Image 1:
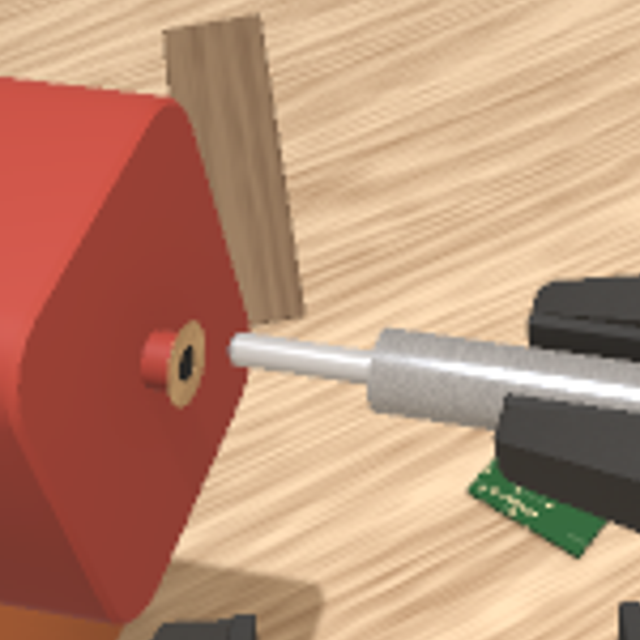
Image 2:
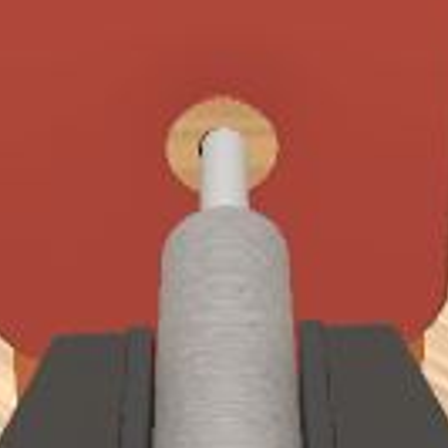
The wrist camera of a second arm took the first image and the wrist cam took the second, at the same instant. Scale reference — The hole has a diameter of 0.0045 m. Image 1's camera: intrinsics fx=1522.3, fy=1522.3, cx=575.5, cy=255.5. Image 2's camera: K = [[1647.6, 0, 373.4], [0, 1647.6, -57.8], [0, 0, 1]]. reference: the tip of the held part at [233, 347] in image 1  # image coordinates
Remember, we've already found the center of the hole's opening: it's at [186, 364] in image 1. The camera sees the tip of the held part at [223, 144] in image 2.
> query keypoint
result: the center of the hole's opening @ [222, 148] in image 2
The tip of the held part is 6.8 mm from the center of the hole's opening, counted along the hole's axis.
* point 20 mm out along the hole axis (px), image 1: [346, 388]
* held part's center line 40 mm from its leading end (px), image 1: [568, 397]
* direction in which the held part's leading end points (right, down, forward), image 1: [-0.98, -0.13, 0.16]
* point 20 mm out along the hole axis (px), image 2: [223, 270]
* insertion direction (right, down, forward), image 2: [-0.09, -0.39, 0.91]
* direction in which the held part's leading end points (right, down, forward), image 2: [-0.09, -0.39, 0.91]
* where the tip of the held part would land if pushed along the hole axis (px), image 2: [223, 107]
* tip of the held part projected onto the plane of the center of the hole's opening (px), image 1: [179, 339]
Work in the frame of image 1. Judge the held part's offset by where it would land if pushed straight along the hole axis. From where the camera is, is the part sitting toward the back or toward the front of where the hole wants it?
front
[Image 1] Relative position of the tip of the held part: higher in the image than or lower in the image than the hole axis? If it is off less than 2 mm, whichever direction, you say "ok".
higher
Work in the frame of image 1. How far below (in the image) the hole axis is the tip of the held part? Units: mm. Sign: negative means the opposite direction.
-2.7
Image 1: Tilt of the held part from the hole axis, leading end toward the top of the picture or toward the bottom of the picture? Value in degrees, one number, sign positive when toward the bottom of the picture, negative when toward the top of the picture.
0
